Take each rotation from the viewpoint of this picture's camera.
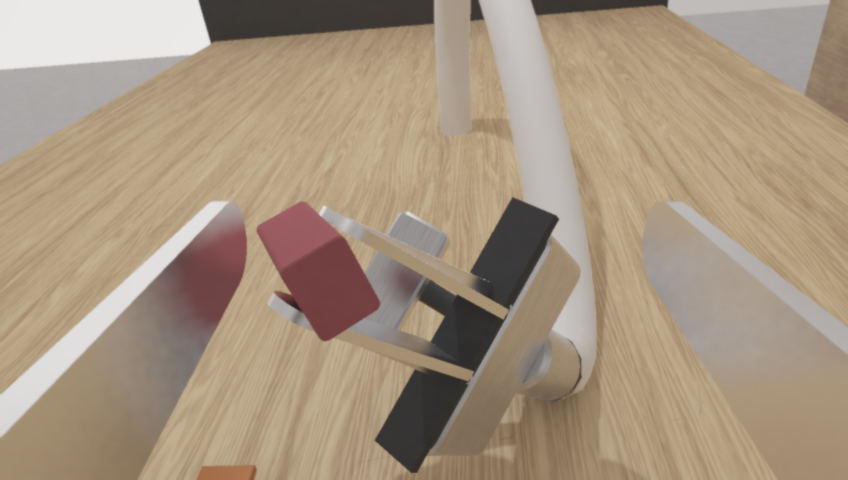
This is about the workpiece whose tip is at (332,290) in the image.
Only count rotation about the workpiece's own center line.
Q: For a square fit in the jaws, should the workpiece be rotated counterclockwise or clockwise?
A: Counterclockwise
